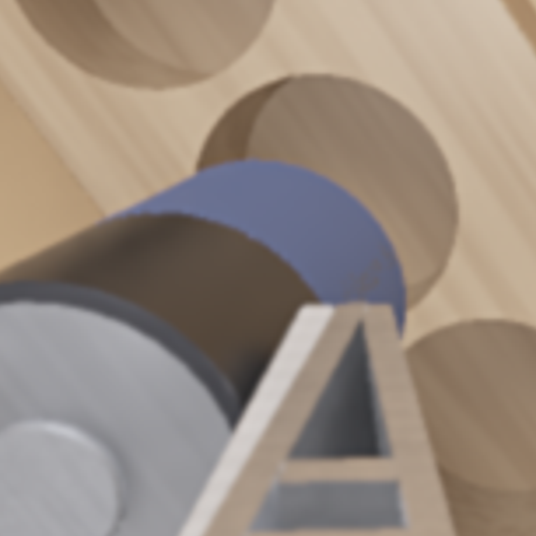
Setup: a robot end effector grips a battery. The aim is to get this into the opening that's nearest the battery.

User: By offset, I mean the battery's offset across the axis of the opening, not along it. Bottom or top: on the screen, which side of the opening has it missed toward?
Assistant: bottom
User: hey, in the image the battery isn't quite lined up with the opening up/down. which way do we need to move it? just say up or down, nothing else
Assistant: up
